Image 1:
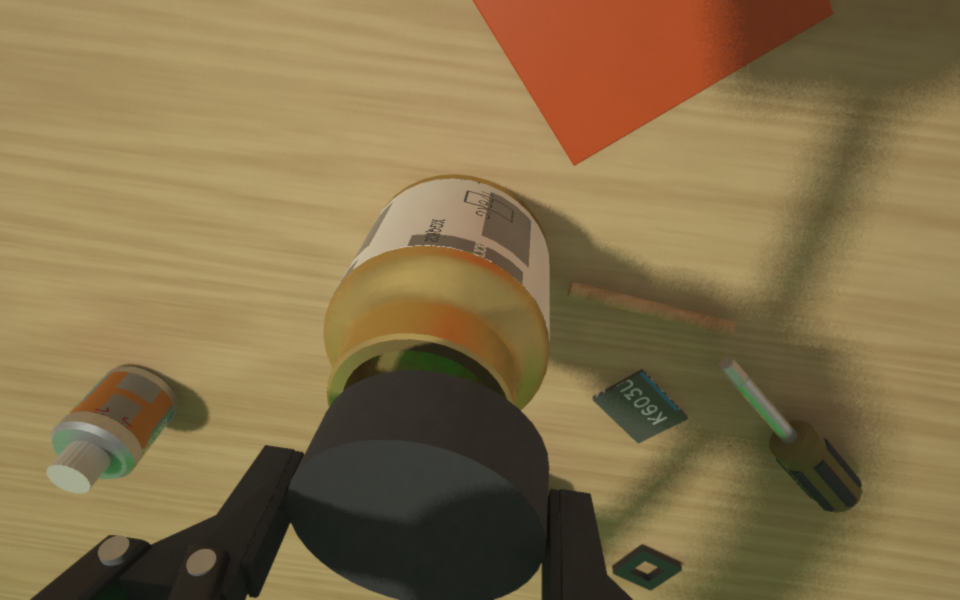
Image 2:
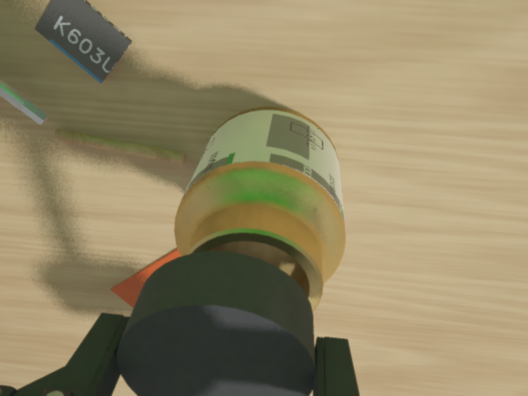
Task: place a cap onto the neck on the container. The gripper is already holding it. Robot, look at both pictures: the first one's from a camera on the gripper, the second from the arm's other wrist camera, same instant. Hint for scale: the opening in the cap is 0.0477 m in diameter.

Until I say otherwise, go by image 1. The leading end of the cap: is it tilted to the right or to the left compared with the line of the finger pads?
right

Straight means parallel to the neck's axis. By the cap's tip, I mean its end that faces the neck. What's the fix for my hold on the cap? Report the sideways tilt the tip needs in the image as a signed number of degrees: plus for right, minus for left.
-2°

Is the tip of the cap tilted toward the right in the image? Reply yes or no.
yes

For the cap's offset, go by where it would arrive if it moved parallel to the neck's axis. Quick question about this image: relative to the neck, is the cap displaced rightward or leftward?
It's displaced rightward.

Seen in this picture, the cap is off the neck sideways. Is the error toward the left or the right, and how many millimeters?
Toward the right, 6 mm
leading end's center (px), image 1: (433, 458)
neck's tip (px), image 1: (419, 411)
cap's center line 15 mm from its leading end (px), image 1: (418, 515)
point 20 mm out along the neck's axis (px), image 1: (401, 477)
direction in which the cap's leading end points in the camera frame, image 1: [0.14, -0.54, 0.83]
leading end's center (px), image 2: (225, 316)
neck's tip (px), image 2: (250, 287)
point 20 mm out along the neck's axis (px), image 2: (241, 337)
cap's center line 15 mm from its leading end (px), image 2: (218, 360)
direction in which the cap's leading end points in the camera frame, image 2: [0.06, -0.55, 0.83]
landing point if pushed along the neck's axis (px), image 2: (232, 284)
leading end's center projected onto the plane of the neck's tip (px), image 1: (442, 415)
